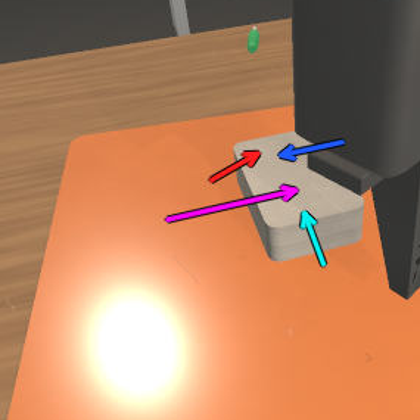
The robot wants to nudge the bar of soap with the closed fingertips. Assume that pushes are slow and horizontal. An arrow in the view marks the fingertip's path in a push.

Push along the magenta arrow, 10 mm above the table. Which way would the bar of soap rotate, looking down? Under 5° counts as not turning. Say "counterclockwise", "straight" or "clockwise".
straight
